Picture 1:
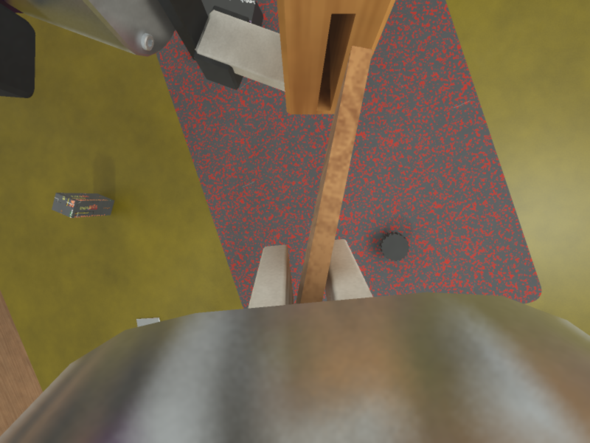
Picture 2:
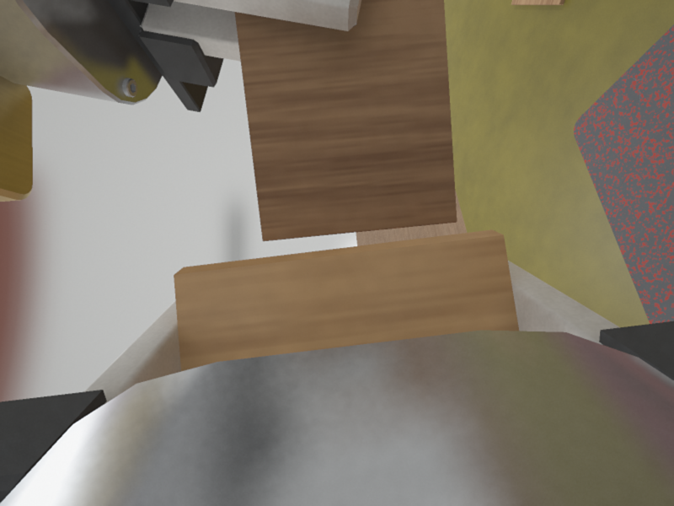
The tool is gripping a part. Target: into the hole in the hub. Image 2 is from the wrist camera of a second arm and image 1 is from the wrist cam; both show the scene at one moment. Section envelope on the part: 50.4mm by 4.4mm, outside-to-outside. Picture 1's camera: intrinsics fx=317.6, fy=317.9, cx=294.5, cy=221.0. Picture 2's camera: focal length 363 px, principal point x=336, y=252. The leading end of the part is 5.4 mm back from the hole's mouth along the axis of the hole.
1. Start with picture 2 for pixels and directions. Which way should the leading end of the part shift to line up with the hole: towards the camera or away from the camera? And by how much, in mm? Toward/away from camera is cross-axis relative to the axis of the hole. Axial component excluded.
Towards, 4.8 mm
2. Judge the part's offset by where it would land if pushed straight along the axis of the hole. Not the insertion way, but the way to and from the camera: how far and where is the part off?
4.8 mm too far from the camera
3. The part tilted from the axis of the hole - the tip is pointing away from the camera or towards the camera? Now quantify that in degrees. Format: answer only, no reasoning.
Away, 12 degrees
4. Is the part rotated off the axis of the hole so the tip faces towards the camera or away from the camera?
Away
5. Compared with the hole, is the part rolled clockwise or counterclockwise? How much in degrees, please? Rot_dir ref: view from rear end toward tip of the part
Counterclockwise, 1 degree
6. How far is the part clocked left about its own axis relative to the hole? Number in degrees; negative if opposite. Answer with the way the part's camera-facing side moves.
-1
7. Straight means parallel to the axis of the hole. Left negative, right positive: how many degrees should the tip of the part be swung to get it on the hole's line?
2°
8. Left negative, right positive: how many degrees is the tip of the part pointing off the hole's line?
-2°
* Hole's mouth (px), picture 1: x=330, y=75
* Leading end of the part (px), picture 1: x=346, y=96
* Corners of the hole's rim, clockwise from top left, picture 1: x=331, y=13, x=355, y=13, x=330, y=110, x=316, y=110
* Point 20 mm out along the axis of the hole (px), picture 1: x=331, y=144
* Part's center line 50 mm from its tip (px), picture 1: x=312, y=266
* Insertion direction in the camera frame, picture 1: [0.00, -1.00, 0.04]
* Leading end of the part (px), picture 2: x=359, y=231
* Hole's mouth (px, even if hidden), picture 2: x=357, y=250
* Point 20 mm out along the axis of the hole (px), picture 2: x=347, y=173
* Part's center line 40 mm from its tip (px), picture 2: x=345, y=72
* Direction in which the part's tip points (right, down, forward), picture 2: [0.10, 0.99, 0.12]
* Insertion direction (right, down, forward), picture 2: [0.12, 0.99, -0.09]
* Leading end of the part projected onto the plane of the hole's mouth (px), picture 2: x=362, y=251
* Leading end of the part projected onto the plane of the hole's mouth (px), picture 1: x=346, y=78
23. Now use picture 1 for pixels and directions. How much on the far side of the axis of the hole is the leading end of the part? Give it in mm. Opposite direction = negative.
2.1
